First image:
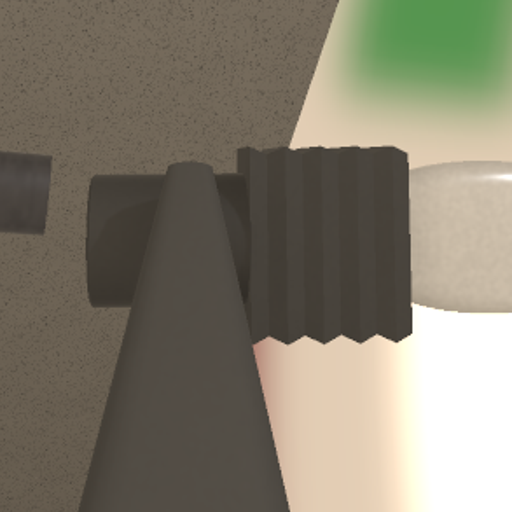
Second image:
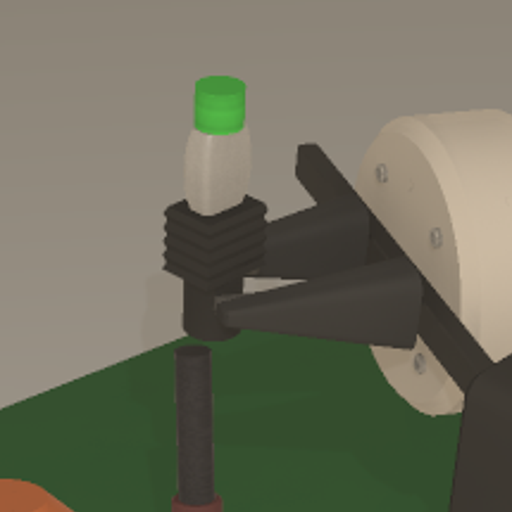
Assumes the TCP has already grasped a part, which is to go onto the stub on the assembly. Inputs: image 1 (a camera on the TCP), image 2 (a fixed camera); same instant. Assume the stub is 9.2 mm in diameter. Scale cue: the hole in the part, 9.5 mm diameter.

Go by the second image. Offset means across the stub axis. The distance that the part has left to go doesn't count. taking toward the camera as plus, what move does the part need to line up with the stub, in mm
+1.5 mm
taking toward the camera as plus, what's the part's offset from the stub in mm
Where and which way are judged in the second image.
-1.5 mm
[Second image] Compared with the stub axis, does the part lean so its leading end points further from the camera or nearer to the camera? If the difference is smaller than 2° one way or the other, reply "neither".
further
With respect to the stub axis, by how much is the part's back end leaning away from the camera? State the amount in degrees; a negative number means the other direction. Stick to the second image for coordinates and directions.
-10.8
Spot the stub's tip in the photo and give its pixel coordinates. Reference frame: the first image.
(47, 195)
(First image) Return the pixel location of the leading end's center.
(92, 240)
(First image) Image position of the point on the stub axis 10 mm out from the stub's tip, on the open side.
(135, 202)
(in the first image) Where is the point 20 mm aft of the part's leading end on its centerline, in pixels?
(270, 238)
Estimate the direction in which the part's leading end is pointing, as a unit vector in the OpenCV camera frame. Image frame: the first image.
[-1.00, 0.00, -0.06]
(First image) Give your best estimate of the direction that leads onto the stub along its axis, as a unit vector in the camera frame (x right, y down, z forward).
[-0.97, -0.10, -0.21]
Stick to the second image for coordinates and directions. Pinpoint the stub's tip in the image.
(192, 350)
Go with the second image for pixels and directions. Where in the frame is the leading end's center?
(212, 327)
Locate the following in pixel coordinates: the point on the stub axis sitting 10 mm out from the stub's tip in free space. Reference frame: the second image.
(191, 311)
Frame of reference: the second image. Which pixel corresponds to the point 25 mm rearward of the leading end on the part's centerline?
(215, 237)
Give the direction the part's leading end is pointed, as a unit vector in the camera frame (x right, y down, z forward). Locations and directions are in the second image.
[-0.02, 0.92, 0.40]
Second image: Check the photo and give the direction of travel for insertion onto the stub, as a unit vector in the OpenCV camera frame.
[0.03, 0.98, 0.22]
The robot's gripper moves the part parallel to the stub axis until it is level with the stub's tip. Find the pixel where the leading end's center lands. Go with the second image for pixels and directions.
(212, 348)
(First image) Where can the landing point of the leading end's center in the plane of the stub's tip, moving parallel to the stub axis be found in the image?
(43, 236)
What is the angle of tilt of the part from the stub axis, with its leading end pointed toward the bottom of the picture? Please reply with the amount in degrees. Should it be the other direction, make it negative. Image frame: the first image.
4.8
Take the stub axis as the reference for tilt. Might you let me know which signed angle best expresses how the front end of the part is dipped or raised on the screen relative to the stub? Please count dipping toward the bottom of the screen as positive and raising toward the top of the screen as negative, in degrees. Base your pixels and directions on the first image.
+4.8°
